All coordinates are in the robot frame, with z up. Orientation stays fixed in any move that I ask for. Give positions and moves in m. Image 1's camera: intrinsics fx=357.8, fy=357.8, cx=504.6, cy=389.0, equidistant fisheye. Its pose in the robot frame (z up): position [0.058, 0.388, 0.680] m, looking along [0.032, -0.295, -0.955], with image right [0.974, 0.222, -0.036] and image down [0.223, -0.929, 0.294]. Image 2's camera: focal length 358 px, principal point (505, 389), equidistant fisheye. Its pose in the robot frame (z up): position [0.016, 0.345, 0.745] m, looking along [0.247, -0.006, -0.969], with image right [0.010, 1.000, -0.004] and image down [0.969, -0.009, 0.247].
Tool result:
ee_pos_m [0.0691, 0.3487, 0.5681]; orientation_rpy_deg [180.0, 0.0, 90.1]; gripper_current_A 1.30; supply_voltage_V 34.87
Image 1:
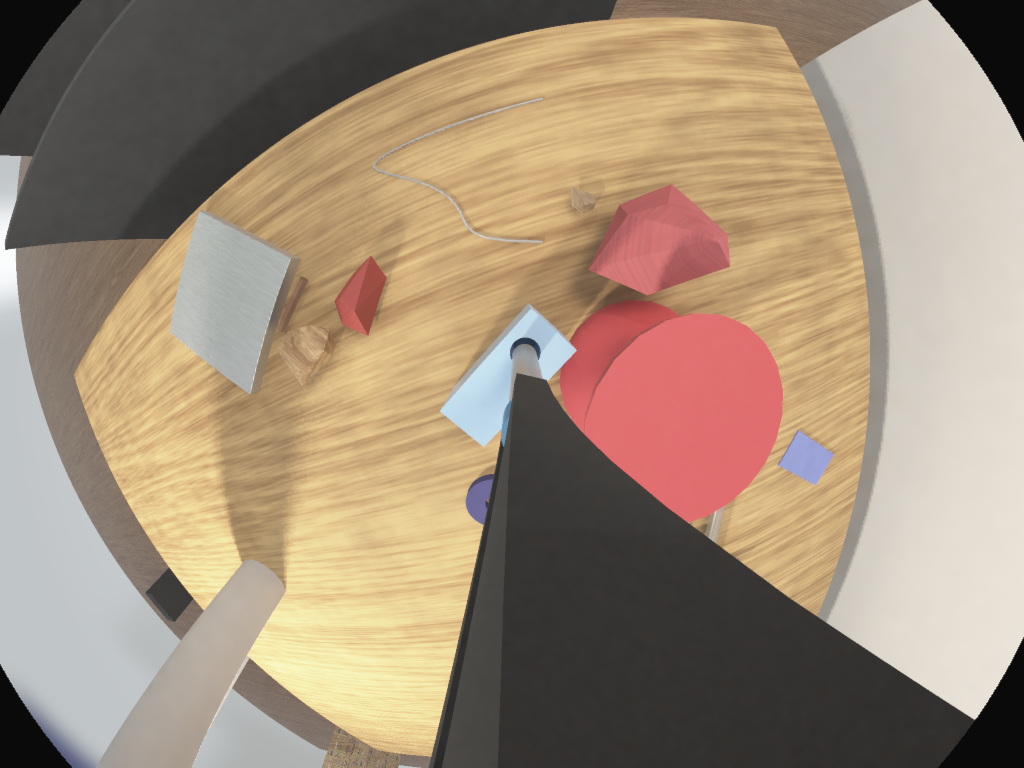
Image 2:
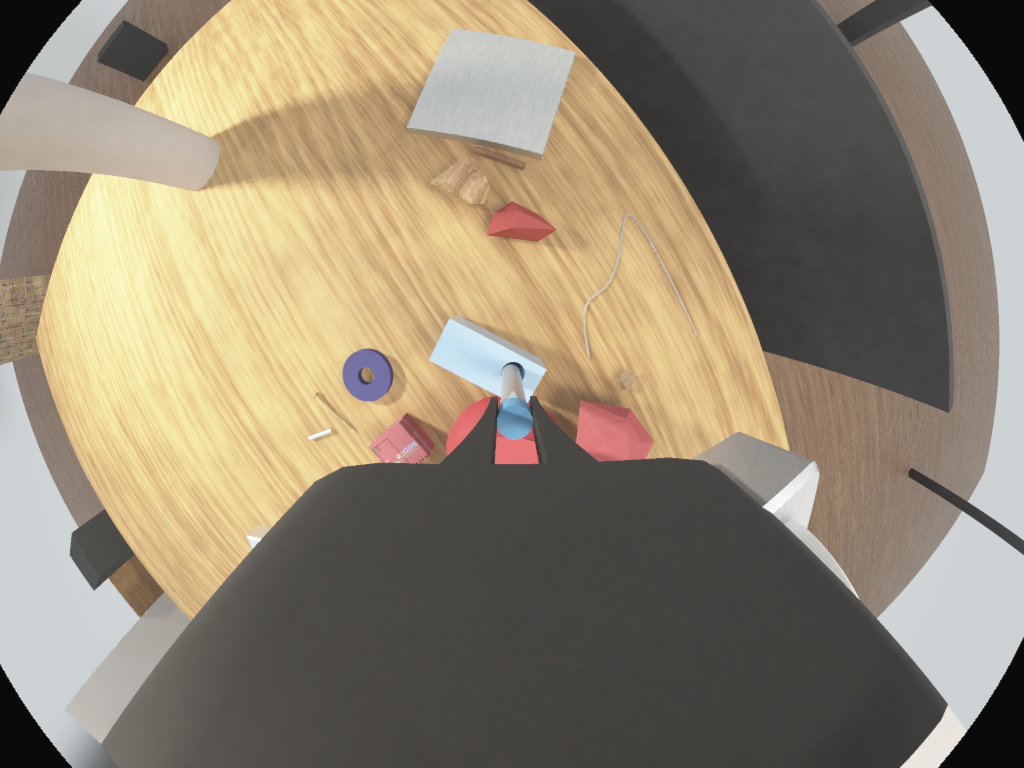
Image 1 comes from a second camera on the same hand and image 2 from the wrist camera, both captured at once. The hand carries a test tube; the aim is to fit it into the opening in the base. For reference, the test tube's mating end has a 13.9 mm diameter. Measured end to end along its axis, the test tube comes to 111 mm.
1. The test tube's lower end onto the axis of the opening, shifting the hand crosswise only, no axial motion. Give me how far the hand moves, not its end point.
[0.0000, 0.0017, 0.0000]
